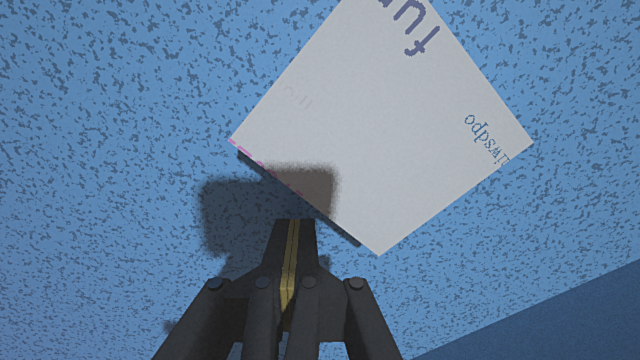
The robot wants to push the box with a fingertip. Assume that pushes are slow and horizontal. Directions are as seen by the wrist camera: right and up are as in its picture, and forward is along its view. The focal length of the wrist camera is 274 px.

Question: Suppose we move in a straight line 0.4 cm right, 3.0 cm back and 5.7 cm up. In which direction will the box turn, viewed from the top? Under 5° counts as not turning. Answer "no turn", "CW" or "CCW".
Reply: CW

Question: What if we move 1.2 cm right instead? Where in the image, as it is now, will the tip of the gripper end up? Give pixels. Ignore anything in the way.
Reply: [321, 238]
